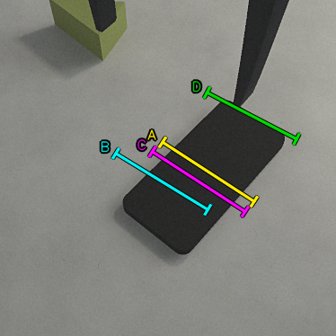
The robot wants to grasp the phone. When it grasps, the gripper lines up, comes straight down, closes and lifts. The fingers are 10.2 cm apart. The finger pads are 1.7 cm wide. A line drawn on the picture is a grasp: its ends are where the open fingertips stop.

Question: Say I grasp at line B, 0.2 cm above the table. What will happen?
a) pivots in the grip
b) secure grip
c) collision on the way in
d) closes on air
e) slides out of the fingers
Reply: c
